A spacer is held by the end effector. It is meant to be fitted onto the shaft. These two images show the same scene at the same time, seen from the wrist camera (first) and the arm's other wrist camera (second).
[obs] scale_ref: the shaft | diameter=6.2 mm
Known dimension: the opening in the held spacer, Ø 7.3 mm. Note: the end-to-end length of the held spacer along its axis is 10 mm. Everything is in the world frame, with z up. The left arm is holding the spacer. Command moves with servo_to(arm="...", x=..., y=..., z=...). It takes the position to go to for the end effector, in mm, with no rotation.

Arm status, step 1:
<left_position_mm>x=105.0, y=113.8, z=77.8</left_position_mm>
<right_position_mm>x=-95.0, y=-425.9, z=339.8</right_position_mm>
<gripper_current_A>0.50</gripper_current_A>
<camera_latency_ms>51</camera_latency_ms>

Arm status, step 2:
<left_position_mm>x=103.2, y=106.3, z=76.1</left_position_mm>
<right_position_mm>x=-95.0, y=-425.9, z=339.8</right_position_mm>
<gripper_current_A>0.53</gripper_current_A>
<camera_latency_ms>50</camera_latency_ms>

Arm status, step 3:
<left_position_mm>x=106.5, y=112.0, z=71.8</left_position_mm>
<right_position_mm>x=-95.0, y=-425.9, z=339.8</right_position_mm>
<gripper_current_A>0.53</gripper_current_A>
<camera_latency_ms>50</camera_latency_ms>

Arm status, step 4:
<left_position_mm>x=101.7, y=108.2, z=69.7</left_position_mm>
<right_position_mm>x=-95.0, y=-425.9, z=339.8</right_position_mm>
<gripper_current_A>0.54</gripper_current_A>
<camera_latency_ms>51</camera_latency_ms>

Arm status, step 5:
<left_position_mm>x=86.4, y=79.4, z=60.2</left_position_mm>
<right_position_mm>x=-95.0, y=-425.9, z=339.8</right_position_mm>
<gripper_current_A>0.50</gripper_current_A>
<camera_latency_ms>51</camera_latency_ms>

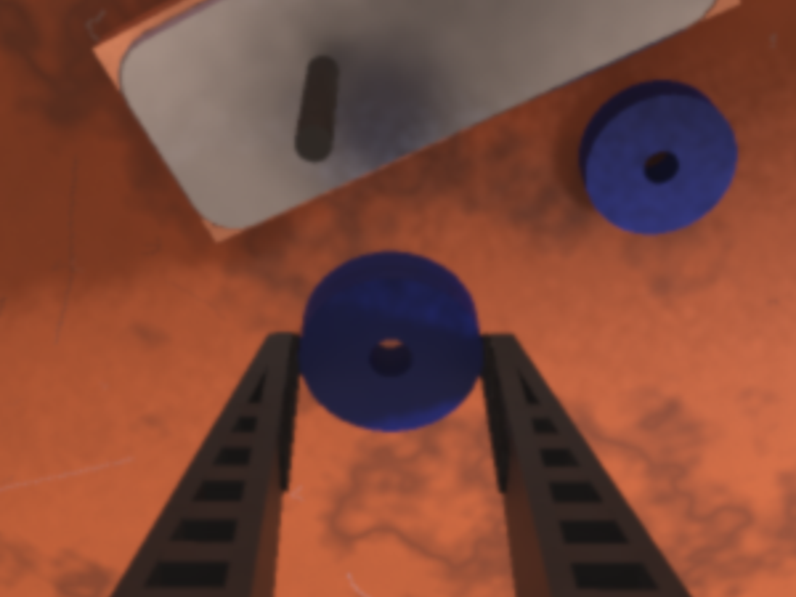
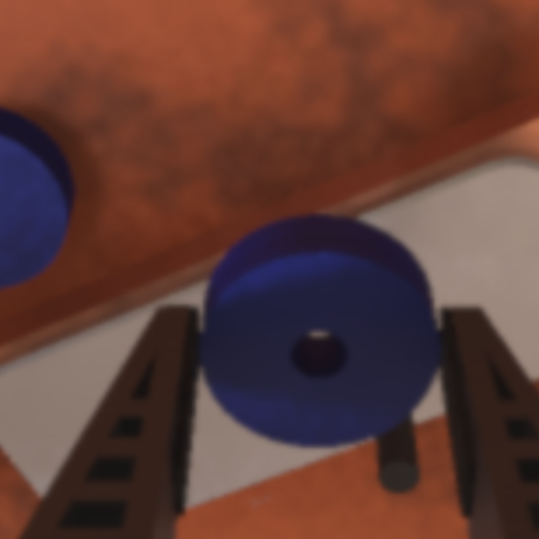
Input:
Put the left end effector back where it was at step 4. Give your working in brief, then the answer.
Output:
Now at x=86.4, y=79.4, z=60.2
Move by x=15.3, y=28.8, z=9.5
x: 86.4 + 15.3 = 101.7
y: 79.4 + 28.8 = 108.2
z: 60.2 + 9.5 = 69.7
So: servo_to(arm="left", x=101.7, y=108.2, z=69.7)
